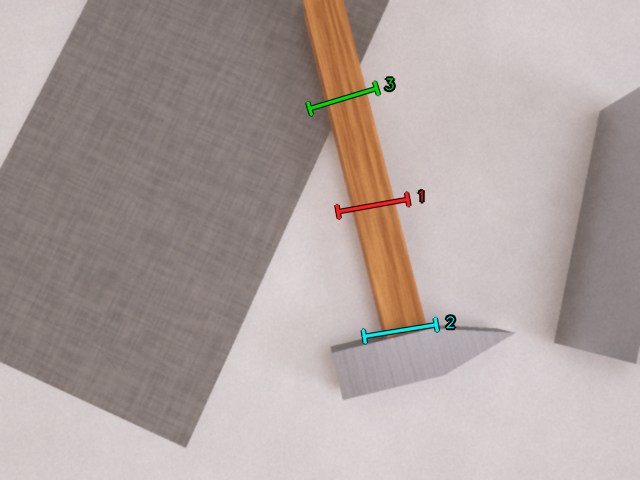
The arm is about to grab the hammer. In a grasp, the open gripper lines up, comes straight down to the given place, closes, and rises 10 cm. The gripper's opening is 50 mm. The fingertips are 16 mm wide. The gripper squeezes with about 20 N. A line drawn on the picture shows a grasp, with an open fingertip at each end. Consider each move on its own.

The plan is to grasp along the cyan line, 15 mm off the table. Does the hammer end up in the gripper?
No

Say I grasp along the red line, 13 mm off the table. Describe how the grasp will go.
It swings in the fingers, since they grip too far from its center of mass.
